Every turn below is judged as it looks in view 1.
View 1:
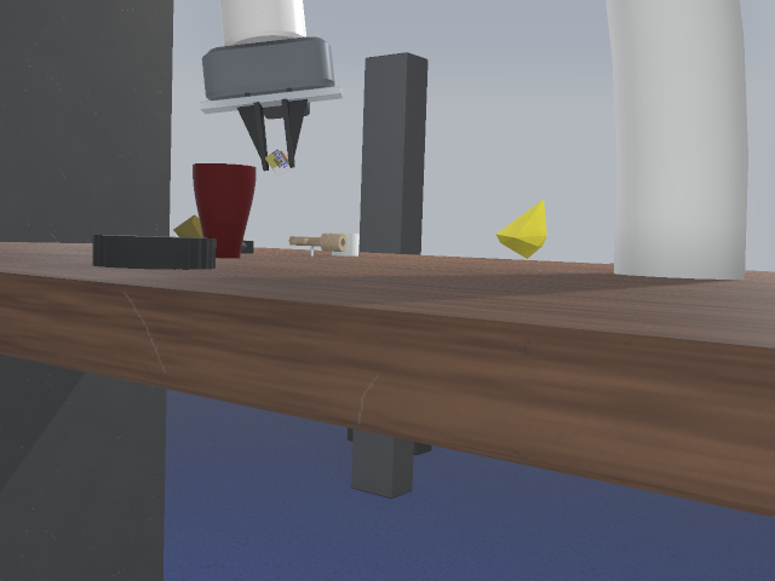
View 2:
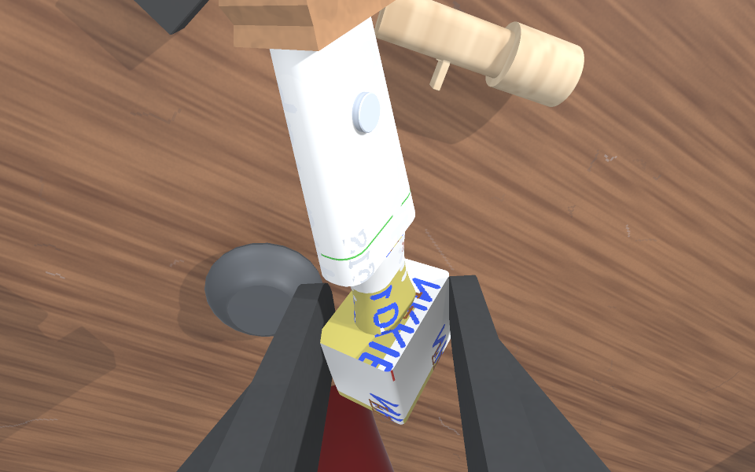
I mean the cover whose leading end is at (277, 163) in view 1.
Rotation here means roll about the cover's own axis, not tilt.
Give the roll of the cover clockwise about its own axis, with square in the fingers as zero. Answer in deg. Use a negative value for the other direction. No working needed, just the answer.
-29
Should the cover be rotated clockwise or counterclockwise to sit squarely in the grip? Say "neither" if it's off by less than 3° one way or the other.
clockwise
